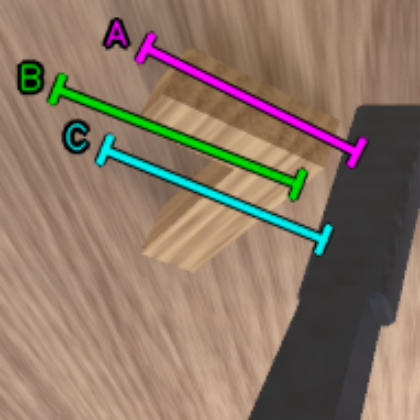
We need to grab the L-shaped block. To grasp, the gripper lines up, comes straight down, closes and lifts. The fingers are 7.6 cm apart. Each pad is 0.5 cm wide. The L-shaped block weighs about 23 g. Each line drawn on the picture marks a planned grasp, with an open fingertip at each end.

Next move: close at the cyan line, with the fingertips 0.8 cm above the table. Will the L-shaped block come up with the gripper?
Yes
